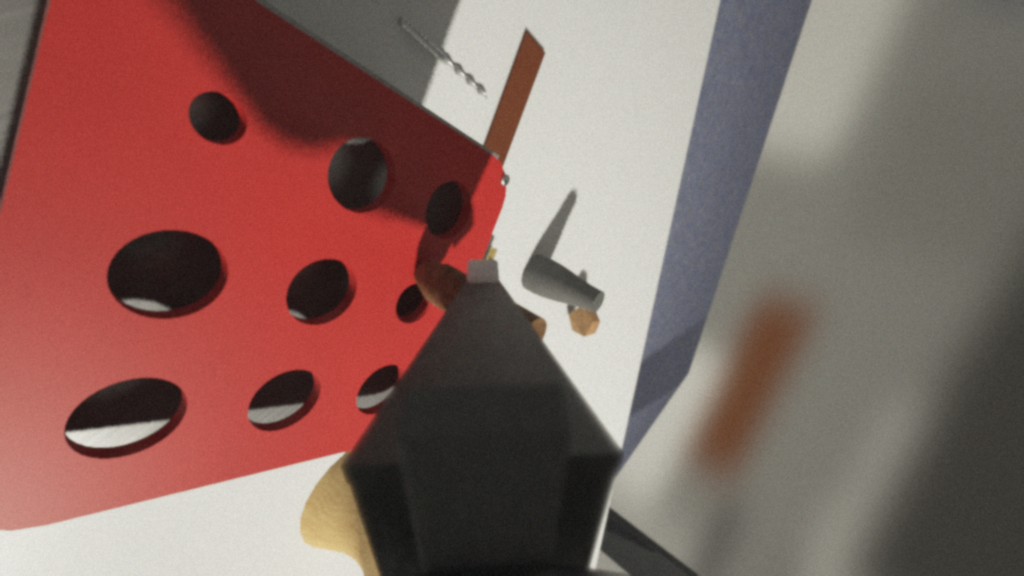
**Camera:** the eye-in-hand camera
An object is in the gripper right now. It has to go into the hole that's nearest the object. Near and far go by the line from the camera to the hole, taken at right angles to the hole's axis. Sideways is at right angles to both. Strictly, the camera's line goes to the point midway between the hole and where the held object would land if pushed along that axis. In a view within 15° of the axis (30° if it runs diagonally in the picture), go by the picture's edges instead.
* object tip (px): (423, 272)
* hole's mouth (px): (414, 302)
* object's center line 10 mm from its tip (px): (442, 284)
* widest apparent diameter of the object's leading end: 23 px
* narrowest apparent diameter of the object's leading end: 16 px
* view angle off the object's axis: 48.0°
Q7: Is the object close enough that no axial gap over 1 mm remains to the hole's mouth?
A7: yes
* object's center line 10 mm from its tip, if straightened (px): (441, 283)
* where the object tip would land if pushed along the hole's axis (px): (422, 272)
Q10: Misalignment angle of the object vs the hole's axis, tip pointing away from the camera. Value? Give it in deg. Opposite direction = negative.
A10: -3.1
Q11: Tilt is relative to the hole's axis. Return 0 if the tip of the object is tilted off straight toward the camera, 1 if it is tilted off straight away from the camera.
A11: 0
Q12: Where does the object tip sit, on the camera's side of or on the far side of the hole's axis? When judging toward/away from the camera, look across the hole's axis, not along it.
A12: camera's side
